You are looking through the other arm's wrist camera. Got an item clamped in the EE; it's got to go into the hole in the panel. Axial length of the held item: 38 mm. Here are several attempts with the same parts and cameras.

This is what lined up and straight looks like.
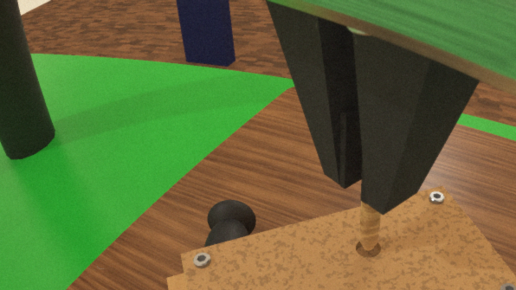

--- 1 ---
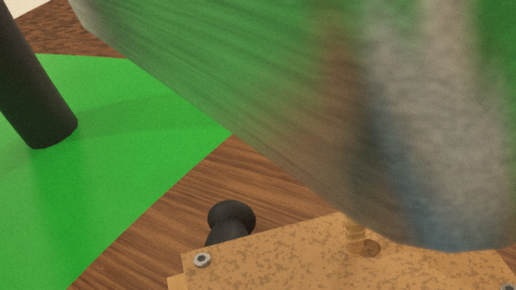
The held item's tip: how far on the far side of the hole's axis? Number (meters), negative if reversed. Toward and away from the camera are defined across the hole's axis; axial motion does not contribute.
-0.002

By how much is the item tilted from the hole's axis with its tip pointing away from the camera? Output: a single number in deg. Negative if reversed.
-1.9

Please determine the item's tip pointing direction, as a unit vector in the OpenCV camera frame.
[-0.07, 0.72, 0.69]

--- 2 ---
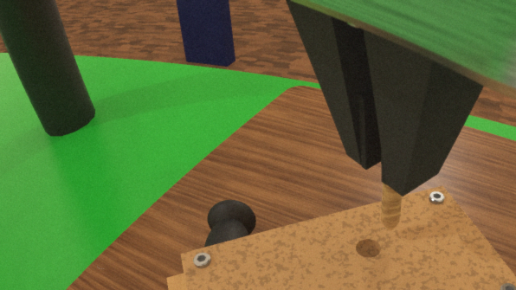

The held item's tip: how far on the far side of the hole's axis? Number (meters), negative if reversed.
0.005

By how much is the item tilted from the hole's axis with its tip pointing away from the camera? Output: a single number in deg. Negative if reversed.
2.8

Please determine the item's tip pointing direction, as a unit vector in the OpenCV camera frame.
[0.03, 0.67, 0.74]

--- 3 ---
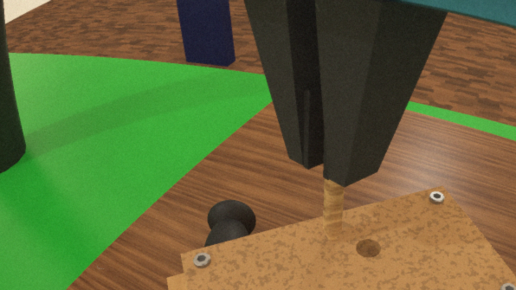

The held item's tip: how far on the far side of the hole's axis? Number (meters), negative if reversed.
0.003

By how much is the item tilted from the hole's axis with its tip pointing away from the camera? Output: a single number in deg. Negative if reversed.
-9.5

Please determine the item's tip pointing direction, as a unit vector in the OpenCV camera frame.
[-0.04, 0.81, 0.59]

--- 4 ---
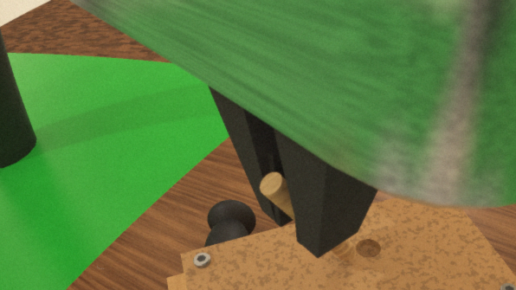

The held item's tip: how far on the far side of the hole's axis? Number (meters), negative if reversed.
-0.004

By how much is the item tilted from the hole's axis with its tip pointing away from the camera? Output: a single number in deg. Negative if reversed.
20.8

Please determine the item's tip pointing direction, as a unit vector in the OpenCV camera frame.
[0.42, 0.39, 0.82]

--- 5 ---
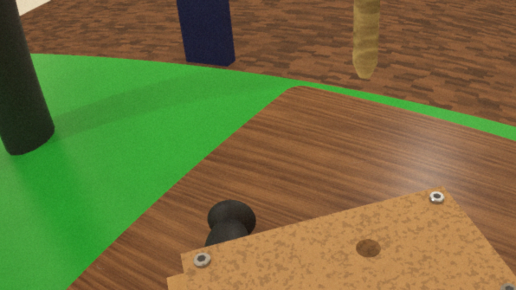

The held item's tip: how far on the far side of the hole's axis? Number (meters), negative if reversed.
0.005

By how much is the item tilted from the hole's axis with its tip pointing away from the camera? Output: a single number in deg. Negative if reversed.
0.0

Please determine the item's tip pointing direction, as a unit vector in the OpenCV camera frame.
[0.00, 0.70, 0.71]
